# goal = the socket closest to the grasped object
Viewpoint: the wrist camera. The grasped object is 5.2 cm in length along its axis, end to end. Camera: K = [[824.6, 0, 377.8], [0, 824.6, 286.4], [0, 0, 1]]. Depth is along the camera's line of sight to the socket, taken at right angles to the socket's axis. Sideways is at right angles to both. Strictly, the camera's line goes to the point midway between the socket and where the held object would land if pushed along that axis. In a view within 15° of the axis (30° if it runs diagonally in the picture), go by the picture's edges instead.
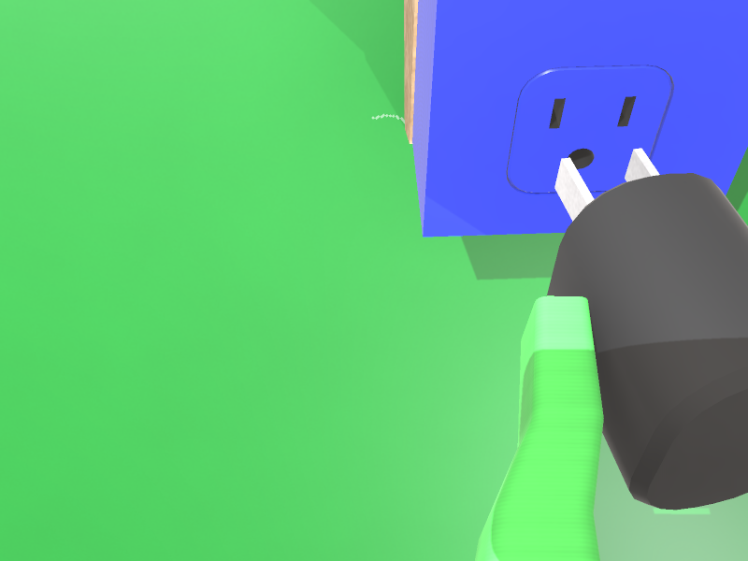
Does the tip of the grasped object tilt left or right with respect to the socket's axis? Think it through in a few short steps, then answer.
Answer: Tip at (590, 189)
50 mm back along its center line: (733, 434)
If it were straight, that would be at (668, 447)
The difference has a component of 66.0 px right
At about 7.87 px/mm, that's 66.0 / 7.87 = 8.4 mm
Its back end leans asin(8.4 / 50) = 10° that way, so its tip points left
So: Left
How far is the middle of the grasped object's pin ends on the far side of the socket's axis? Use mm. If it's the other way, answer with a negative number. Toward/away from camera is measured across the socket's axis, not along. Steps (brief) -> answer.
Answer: Tip at (590, 189), socket at (586, 134)
Gap along the axis ≈ 15.8 mm
Pushed straight in, it lands at (572, 130)
Its miss has a component of 8.3 px towards the camera
Scale that way ≈ 4.01 px/mm
Offset = 8.3 / 4.01 = 2.1 mm
So: -2.1
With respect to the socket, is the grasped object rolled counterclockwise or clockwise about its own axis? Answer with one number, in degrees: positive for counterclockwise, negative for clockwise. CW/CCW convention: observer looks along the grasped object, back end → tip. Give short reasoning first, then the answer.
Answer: Across its tip, its midline runs from (551, 195) to (628, 184)
Matched to the socket, that would run from (551, 195) to (629, 183)
So it's rolled about 1° clockwise
So: -1
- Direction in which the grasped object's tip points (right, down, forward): [-0.21, -0.73, 0.65]
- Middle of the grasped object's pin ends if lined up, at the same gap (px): (605, 193)
